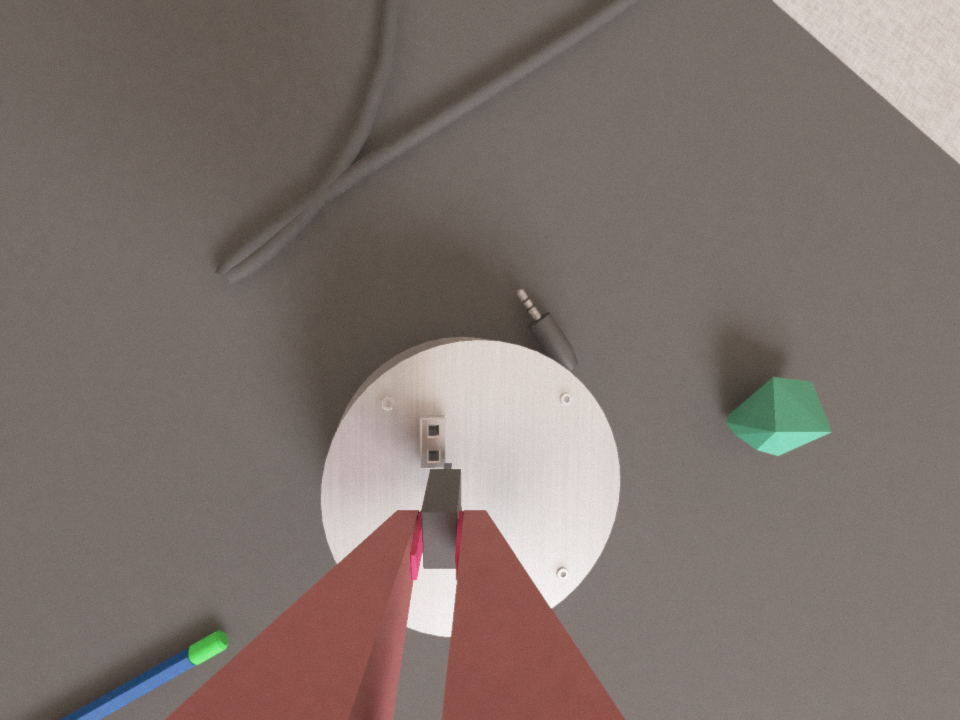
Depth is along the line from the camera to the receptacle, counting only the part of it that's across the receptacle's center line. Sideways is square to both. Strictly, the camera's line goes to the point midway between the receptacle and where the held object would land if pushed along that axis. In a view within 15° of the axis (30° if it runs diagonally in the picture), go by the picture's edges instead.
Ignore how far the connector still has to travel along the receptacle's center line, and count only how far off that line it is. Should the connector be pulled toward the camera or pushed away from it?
pulled

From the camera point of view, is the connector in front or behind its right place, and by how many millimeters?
Behind, 11.7 mm

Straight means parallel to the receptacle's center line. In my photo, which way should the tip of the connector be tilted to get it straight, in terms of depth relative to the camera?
Away from the camera

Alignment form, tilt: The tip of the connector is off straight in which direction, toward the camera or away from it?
The tip is off straight by 7° toward the camera.

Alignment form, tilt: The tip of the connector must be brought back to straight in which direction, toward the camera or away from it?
The tip must be brought back 7° away from the camera.

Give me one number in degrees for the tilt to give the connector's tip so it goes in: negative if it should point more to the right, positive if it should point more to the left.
+15°
